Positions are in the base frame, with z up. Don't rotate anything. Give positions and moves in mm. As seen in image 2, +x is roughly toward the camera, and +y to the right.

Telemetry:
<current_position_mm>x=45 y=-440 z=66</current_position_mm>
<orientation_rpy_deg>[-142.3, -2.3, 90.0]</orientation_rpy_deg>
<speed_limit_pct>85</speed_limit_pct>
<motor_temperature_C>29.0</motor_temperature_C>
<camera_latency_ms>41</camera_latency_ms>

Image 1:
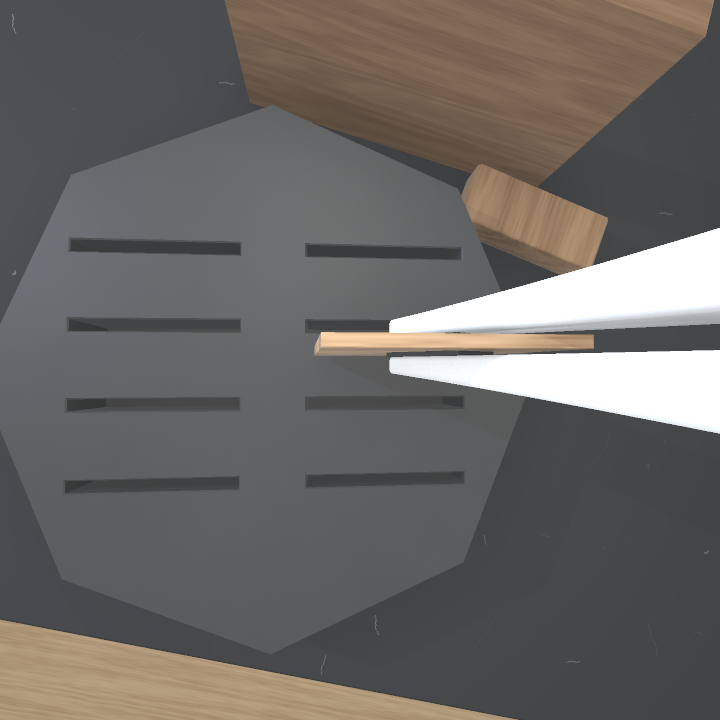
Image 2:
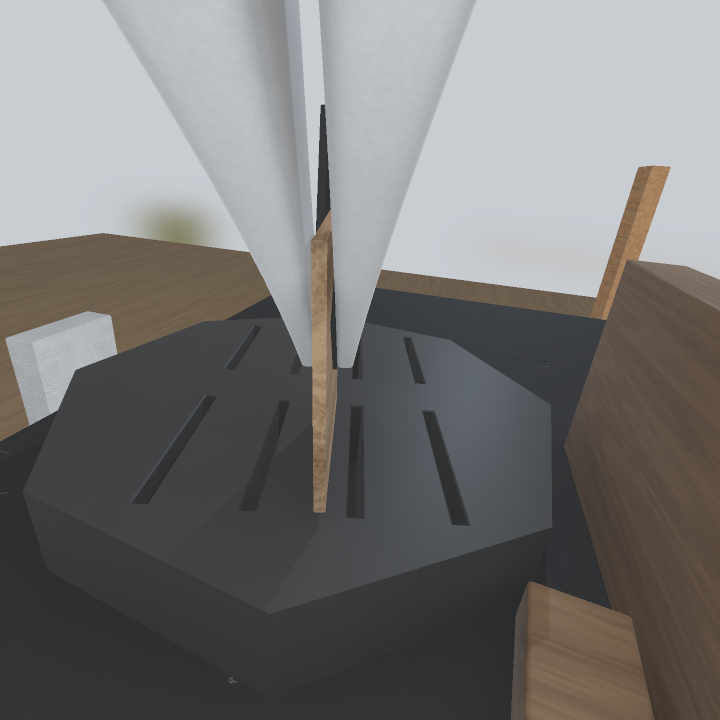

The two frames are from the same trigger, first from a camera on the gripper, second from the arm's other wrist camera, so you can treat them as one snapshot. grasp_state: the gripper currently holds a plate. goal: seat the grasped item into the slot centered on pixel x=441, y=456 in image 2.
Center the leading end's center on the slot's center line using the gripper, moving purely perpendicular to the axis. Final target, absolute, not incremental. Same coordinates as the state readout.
x=43 y=-402 z=66
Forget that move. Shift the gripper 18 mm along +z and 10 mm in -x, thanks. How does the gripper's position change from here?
x=-10 y=0 z=18
